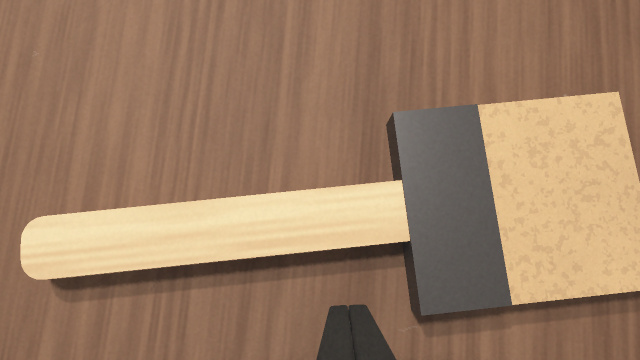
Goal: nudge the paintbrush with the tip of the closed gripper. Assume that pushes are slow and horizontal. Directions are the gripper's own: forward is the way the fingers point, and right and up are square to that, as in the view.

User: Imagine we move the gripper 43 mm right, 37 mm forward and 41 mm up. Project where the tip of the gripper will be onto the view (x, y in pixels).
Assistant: (477, 122)

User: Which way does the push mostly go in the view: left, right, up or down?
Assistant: up

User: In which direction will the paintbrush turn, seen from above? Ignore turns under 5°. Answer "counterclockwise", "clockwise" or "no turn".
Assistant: no turn

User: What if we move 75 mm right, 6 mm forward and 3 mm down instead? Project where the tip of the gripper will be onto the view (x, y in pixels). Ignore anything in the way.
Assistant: (590, 292)

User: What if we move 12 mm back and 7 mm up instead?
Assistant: (352, 327)
